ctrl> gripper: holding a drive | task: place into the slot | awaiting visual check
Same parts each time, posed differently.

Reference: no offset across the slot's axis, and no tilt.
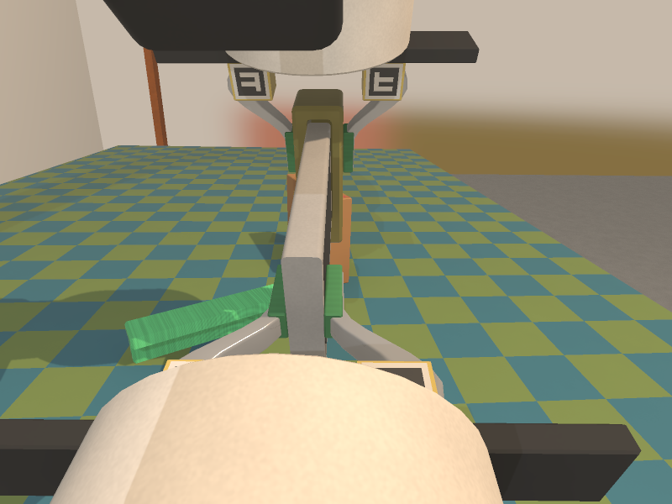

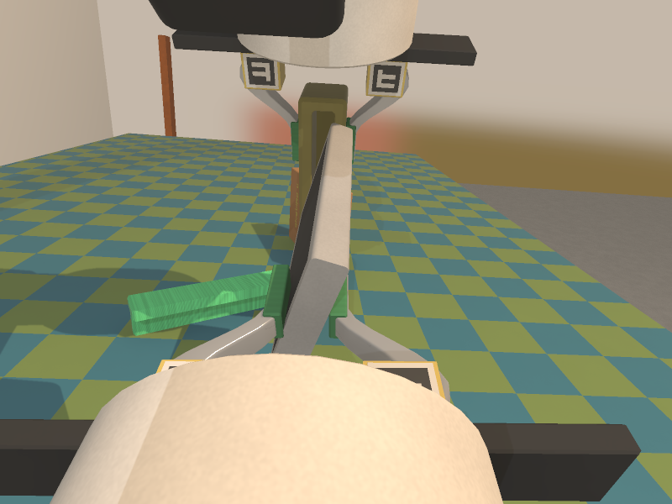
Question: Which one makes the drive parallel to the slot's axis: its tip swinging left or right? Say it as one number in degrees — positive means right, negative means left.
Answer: 0
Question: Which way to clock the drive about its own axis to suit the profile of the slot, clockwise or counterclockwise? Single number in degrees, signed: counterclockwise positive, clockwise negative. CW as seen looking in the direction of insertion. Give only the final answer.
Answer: 16
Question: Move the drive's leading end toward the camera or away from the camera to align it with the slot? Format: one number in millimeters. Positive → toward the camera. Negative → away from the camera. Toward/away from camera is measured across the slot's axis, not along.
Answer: -0.9
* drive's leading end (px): (325, 175)

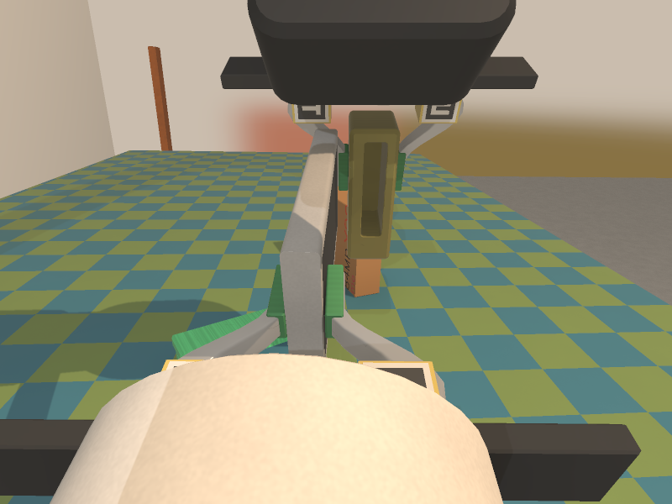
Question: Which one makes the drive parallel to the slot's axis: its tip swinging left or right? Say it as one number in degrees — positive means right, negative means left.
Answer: -2
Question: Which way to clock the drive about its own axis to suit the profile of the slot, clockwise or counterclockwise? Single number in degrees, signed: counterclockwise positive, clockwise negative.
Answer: 0
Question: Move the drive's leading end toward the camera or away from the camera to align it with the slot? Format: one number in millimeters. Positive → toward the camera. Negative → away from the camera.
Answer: -8.0
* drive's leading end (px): (327, 181)

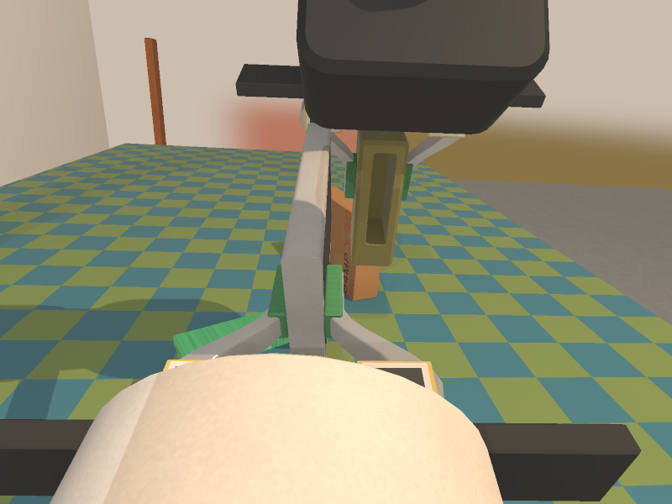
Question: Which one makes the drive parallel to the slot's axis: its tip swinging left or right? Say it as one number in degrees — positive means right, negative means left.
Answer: 0
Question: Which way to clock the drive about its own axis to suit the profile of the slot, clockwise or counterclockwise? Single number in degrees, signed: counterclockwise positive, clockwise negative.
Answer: -2
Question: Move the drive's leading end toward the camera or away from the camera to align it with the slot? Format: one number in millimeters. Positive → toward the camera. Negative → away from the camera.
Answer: -16.8
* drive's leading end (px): (320, 176)

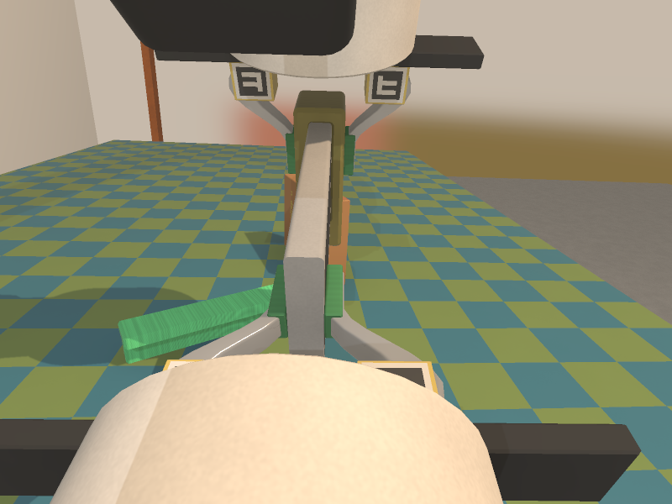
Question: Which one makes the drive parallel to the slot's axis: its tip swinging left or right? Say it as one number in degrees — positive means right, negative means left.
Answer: 0
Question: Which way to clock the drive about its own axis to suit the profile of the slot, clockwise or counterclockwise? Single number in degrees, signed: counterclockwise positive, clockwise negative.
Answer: 0
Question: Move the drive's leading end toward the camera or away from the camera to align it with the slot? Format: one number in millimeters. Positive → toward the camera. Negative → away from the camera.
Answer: -0.1
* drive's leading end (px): (320, 176)

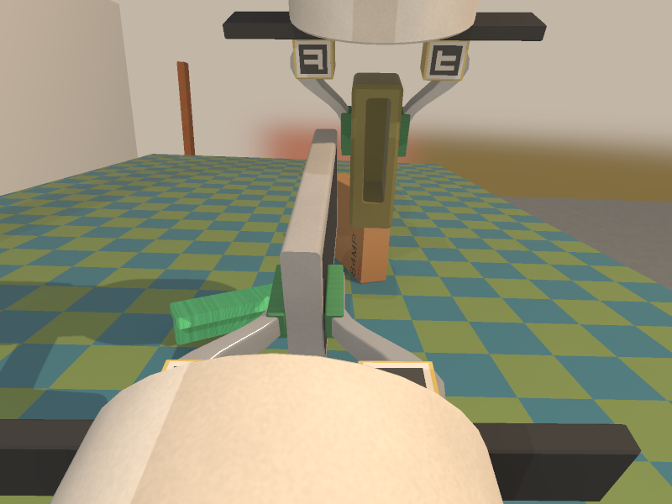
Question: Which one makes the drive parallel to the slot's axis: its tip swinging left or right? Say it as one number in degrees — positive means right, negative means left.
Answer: 1
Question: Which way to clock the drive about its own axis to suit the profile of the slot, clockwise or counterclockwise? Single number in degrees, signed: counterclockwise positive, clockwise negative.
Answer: 0
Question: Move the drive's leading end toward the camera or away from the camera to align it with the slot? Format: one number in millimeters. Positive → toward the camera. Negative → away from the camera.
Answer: 12.1
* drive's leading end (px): (326, 182)

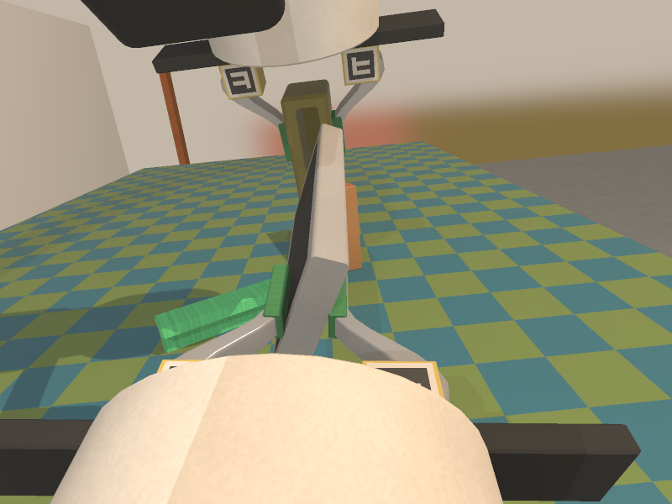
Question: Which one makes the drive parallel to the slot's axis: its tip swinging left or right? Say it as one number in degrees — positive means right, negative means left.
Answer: 1
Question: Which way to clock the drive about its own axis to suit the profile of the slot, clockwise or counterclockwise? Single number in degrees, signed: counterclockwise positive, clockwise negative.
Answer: 24
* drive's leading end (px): (317, 176)

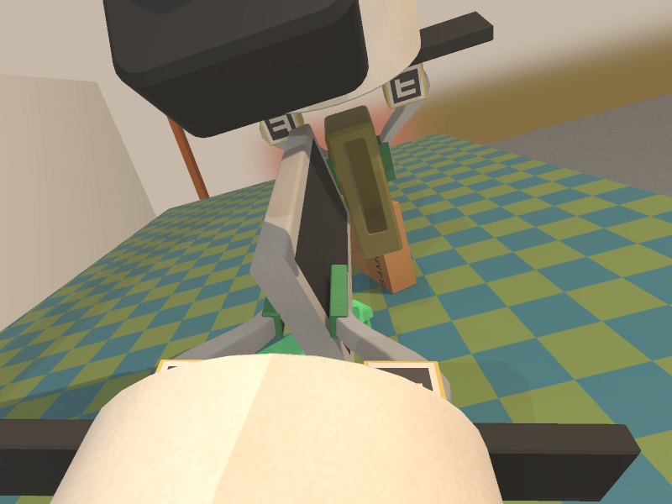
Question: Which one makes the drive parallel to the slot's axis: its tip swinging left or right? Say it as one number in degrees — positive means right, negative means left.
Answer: -3
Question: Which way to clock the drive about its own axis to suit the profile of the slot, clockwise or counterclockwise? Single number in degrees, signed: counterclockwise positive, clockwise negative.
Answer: -6
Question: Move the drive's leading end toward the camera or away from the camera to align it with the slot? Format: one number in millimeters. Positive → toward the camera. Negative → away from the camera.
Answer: -10.3
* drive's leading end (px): (321, 176)
